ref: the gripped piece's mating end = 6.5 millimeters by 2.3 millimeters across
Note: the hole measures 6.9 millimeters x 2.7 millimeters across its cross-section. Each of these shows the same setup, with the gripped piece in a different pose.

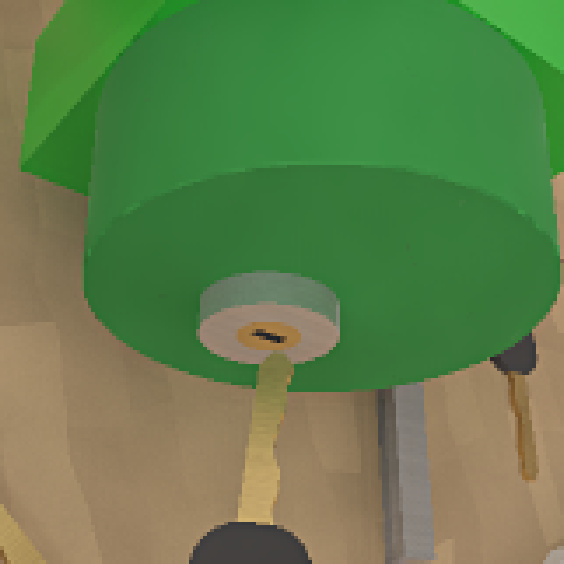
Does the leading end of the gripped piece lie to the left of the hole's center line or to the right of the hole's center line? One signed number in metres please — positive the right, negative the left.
+0.0020
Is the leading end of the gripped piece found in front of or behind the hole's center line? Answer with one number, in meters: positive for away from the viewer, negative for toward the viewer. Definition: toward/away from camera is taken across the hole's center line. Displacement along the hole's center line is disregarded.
-0.0025
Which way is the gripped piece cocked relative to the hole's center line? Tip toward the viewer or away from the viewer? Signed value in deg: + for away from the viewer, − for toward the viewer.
+5
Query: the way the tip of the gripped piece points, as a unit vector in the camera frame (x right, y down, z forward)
[0.10, -0.89, 0.45]

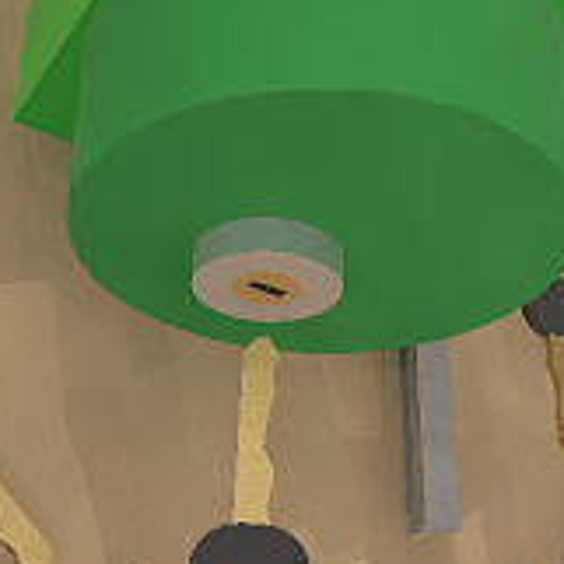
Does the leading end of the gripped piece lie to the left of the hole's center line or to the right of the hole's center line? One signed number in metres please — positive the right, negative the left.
-0.0006
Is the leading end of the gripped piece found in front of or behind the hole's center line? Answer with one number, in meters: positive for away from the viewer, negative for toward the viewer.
+0.0048
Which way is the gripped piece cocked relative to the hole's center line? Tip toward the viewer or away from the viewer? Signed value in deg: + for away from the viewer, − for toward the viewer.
-2
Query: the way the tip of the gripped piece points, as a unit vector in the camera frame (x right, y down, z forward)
[0.03, -0.94, 0.33]

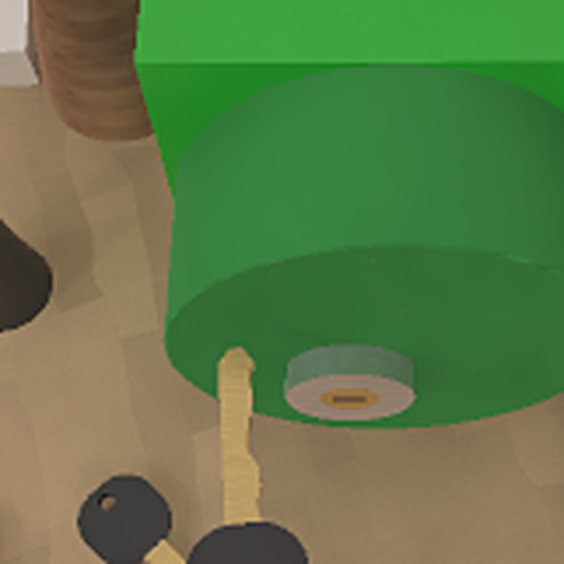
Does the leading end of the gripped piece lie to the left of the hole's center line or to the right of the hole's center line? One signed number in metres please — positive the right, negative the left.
-0.0224
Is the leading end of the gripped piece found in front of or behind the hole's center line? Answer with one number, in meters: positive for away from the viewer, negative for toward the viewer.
-0.0243
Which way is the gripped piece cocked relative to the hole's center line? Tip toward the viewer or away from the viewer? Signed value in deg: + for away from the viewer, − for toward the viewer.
+4
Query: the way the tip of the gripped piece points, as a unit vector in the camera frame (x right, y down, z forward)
[-0.08, -0.90, 0.42]

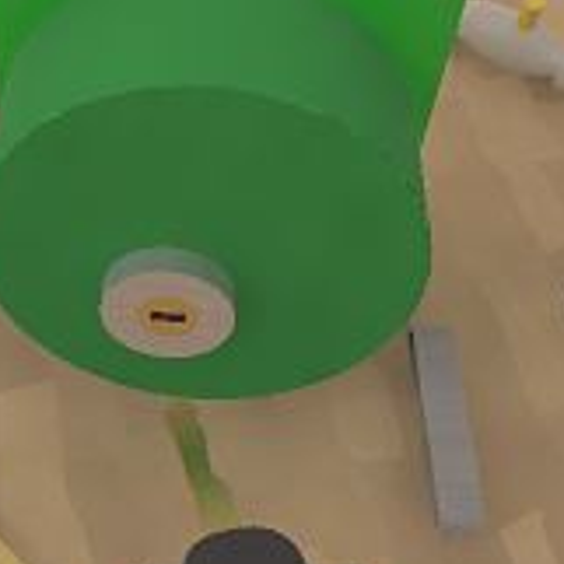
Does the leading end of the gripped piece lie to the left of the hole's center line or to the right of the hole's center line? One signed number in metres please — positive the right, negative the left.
+0.0031
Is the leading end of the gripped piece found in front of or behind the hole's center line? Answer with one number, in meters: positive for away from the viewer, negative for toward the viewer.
+0.0047
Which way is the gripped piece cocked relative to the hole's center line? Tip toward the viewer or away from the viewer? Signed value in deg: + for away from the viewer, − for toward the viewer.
+12
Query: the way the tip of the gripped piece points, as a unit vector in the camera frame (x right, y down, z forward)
[-0.36, -0.67, 0.65]

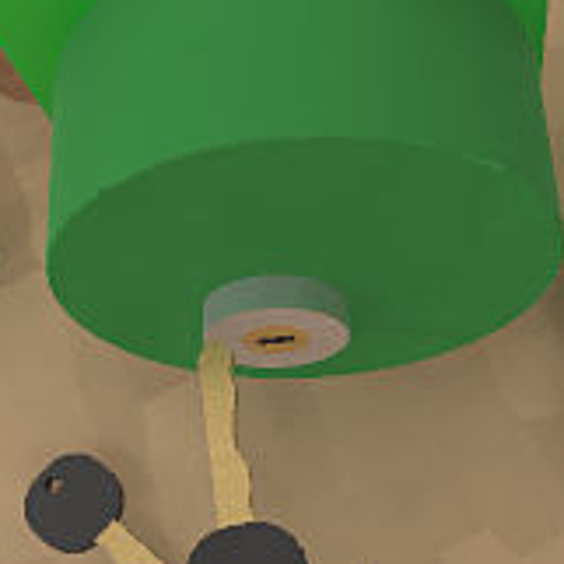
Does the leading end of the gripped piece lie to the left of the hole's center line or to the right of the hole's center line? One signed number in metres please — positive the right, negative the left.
-0.0110
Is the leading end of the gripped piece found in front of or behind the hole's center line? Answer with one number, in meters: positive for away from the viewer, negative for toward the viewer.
-0.0036
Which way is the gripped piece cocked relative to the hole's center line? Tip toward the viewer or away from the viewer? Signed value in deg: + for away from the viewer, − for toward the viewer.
-1
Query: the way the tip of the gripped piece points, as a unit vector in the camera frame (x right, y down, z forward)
[-0.16, -0.94, 0.31]

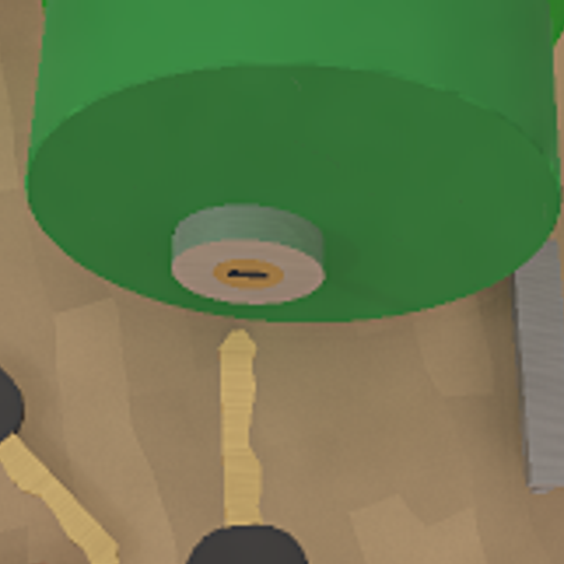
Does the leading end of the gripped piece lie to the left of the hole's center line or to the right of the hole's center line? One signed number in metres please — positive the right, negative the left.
-0.0013
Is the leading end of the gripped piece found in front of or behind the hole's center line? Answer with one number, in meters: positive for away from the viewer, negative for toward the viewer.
+0.0006
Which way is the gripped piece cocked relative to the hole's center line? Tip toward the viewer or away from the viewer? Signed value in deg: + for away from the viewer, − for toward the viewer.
-4
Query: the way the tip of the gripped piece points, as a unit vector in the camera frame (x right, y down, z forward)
[-0.05, -0.97, 0.22]

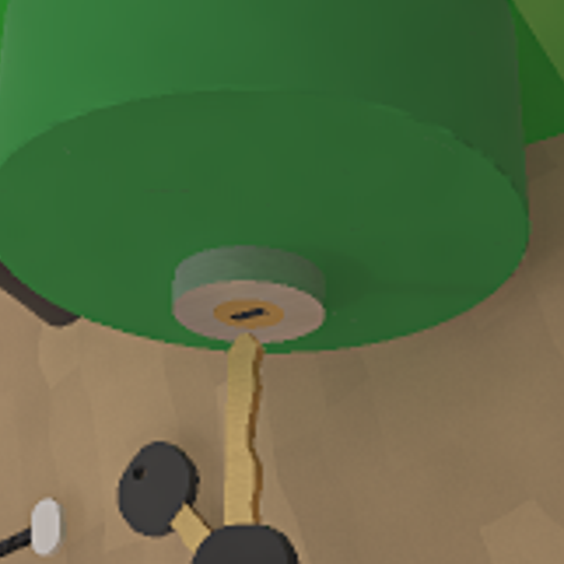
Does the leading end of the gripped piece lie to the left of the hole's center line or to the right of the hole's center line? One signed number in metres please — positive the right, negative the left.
-0.0003
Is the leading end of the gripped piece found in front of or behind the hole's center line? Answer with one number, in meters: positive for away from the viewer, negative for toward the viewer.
+0.0012
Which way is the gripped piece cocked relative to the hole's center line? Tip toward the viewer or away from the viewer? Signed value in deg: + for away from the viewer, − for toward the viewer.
-3
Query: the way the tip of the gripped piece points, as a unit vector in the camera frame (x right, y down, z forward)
[0.00, -0.96, 0.27]

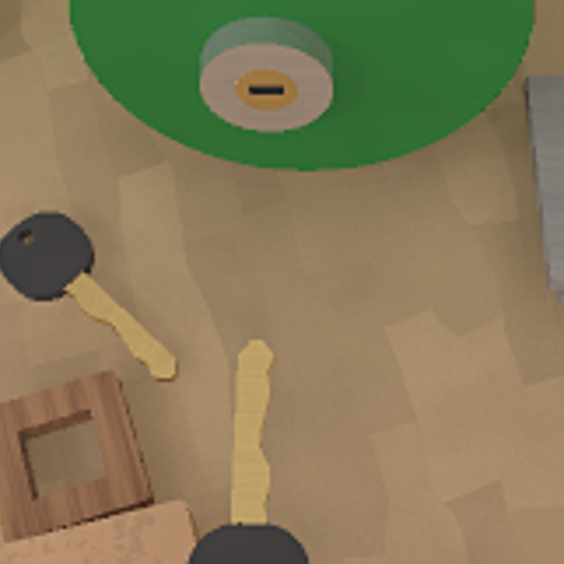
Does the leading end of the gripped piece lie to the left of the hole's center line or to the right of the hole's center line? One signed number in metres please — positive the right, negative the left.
0.0000
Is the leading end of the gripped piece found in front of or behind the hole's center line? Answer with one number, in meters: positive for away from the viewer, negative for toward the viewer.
0.0000
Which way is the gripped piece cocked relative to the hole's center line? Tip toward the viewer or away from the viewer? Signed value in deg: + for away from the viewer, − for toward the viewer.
0
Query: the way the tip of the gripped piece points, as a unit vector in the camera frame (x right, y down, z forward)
[0.01, -0.93, 0.36]
